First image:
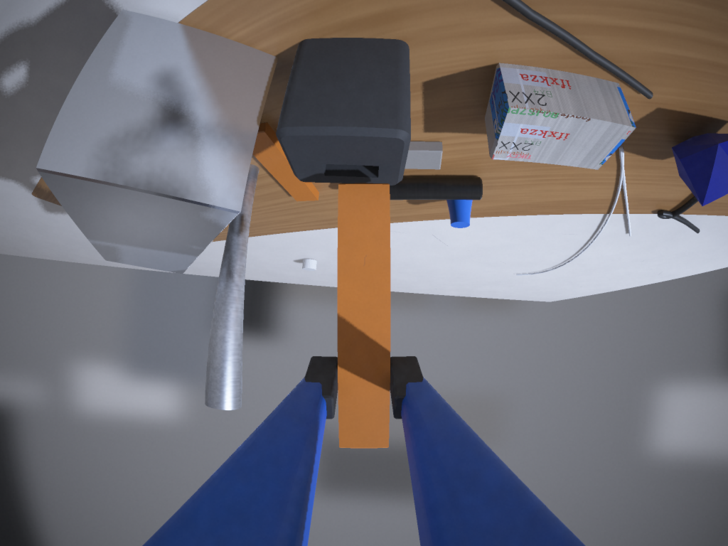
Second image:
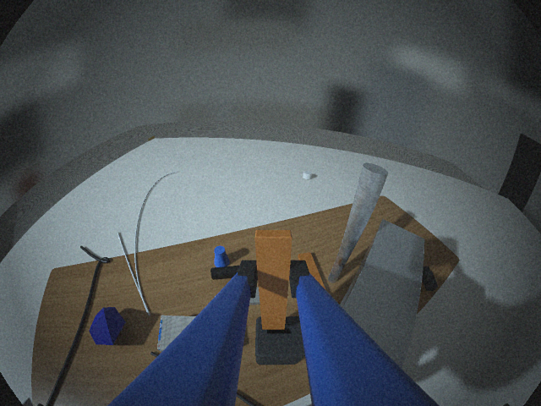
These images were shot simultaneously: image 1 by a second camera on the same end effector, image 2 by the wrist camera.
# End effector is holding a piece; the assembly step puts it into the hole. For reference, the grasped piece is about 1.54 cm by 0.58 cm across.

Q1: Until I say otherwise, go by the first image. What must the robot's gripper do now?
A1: Tilt the piece's rear end 4° left and 7° to the near side, pivoting on its leading end. Move the piece 4.5 mm left. Then slide it straight in.
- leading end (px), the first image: [364, 185]
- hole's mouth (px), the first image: [350, 170]
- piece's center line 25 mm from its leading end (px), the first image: [364, 266]
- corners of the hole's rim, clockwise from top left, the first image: [321, 164], [378, 166], [378, 177], [324, 175]
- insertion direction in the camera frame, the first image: [0.06, -0.98, 0.18]
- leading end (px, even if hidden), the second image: [273, 326]
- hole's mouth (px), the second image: [279, 328]
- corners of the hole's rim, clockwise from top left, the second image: [267, 323], [290, 323], [291, 333], [267, 333]
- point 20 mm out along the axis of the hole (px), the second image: [281, 318]
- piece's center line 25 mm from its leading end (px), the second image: [273, 307]
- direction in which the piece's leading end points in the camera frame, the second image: [0.00, 0.88, 0.48]
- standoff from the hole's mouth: 4.9 mm
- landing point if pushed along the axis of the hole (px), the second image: [273, 328]
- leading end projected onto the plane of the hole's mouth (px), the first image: [364, 171]
